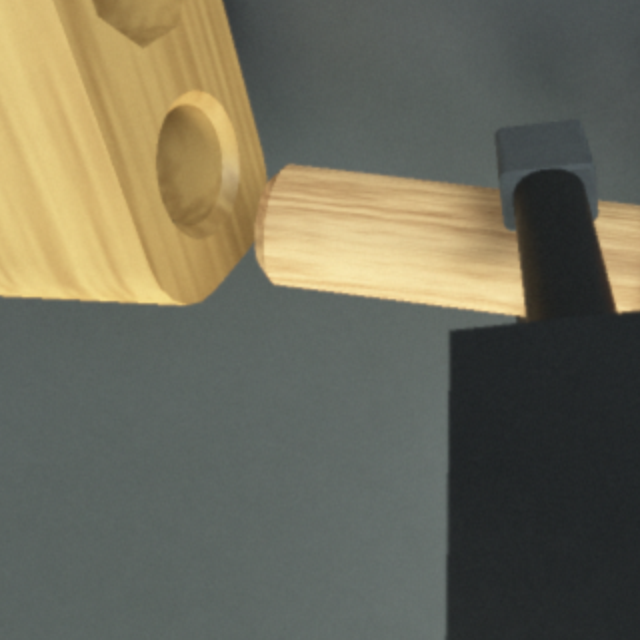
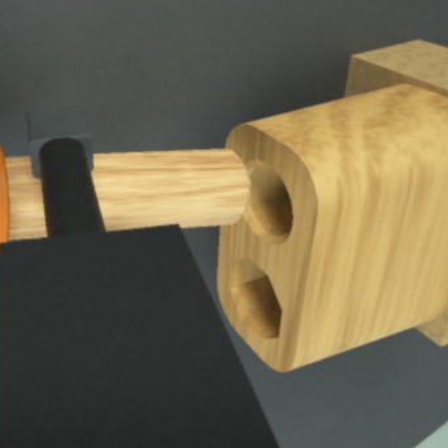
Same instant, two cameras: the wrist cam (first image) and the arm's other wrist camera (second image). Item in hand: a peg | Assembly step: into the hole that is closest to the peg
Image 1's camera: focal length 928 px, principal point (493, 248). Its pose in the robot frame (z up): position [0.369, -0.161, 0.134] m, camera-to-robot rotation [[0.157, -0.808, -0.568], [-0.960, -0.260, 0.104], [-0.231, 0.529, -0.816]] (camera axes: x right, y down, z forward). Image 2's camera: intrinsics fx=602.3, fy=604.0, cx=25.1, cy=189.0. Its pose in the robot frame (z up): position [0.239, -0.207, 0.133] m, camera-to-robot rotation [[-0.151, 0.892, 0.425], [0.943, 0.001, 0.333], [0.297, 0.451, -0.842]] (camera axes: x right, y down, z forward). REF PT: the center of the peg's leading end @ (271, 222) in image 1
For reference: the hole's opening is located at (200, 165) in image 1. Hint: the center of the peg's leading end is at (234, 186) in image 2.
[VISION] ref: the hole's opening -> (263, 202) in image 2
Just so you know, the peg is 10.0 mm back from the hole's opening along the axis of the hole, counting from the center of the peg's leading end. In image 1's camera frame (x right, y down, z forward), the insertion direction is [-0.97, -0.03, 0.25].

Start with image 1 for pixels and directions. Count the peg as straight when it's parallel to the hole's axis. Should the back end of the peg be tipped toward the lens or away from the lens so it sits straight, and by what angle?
Toward the lens, 10°
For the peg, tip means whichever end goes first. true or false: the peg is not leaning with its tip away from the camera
true
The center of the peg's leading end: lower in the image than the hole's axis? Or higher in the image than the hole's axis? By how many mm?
lower, 8.2 mm
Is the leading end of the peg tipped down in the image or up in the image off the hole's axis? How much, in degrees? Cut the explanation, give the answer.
up, 6°
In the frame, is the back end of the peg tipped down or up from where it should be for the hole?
down
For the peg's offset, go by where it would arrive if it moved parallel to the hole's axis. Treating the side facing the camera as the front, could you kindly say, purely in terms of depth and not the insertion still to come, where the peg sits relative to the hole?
Behind it
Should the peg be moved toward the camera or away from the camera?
toward the camera
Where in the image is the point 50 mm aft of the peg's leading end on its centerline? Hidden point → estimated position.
(616, 265)
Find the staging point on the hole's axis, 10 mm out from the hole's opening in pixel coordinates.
(263, 166)
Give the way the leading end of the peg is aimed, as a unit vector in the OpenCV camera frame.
[-0.99, -0.12, 0.08]
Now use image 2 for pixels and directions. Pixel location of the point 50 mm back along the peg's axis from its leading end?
(22, 197)
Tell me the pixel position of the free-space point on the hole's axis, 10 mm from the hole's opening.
(227, 212)
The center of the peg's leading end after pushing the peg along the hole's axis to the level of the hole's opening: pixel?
(271, 176)
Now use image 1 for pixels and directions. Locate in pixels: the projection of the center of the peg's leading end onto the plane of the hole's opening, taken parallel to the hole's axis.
(210, 221)
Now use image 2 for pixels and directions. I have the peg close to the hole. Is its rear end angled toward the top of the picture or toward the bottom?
Top
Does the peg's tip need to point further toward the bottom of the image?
No
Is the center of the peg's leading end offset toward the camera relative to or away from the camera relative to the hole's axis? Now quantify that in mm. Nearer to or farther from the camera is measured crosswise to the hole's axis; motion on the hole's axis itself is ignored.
toward, 6.5 mm
